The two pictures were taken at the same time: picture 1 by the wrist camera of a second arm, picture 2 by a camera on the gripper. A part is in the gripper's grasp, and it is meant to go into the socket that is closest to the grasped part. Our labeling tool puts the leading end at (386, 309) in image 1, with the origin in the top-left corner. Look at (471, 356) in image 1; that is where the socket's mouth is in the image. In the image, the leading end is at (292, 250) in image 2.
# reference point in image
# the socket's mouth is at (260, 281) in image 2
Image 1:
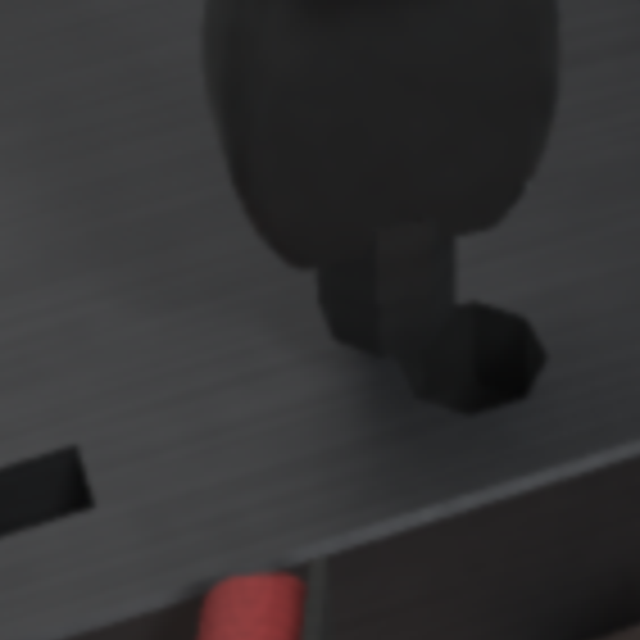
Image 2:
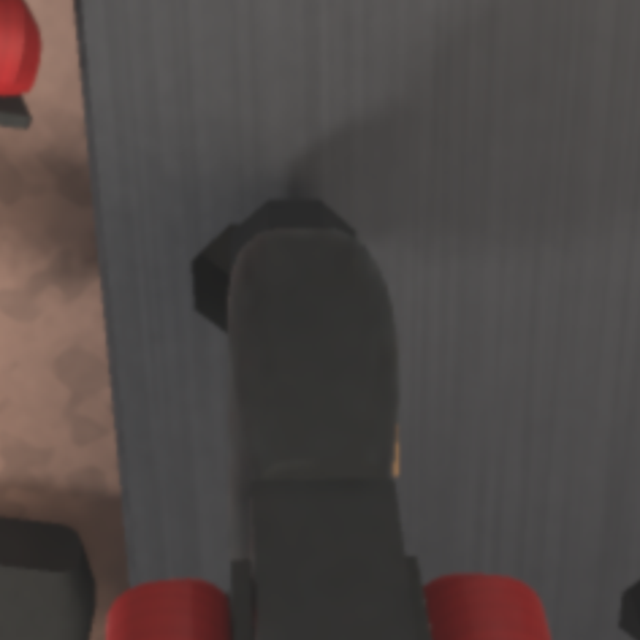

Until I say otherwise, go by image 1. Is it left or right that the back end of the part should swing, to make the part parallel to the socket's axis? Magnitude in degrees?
left, 2.4°

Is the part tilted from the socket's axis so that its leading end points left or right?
left
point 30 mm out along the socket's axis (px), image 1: (463, 38)
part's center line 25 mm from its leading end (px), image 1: (381, 36)
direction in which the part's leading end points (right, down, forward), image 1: [-0.02, 0.60, 0.80]
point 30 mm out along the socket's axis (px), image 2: (279, 520)
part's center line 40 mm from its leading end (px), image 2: (324, 626)
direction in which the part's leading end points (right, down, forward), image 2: [0.00, -0.64, 0.77]
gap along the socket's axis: 0.005 m
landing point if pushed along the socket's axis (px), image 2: (288, 216)
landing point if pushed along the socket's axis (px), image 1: (390, 356)
